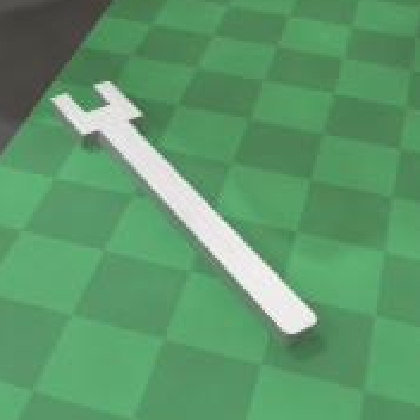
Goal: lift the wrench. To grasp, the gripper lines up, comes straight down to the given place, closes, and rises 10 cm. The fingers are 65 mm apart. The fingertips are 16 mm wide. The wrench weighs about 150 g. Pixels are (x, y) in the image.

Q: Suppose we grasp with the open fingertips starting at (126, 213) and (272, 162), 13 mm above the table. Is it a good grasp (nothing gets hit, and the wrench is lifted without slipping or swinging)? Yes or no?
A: No
